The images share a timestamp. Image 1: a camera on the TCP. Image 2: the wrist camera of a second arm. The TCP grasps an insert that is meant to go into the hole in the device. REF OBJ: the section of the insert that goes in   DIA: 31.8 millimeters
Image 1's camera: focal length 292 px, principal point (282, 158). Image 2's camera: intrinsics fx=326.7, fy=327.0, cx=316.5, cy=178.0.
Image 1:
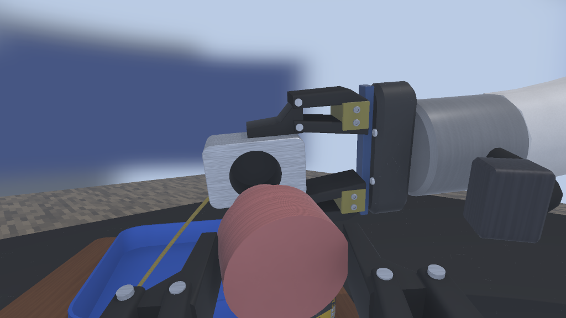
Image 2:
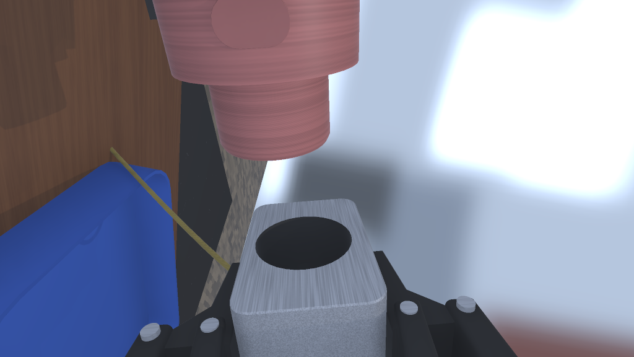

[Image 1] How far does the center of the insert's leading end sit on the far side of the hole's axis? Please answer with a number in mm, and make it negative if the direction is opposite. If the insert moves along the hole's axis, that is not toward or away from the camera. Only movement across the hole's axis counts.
+5.4

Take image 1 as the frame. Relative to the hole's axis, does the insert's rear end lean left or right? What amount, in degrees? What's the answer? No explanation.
Right, 7.8°

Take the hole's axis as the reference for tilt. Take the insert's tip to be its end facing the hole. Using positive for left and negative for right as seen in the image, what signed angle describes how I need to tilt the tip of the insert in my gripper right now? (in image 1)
-7.8°

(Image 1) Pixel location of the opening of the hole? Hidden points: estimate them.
(255, 175)

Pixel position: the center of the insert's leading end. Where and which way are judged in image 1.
(261, 212)

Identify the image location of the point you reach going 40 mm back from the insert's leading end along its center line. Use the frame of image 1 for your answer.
(284, 261)

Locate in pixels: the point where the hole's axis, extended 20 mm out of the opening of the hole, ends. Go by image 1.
(258, 189)

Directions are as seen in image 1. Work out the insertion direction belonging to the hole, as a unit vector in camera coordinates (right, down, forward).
[-0.16, -0.33, 0.93]

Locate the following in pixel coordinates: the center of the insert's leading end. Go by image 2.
(276, 137)

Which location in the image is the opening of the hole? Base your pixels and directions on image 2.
(303, 239)

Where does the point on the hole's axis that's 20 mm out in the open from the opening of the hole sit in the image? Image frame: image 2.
(298, 184)

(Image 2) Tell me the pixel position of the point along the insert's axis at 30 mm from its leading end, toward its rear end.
(263, 25)

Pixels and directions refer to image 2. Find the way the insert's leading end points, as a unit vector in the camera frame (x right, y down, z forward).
[0.05, 0.87, 0.49]

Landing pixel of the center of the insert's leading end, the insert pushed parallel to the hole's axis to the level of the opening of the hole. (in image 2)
(287, 240)

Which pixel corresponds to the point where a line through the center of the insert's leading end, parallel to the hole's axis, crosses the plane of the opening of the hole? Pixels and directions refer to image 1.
(256, 183)
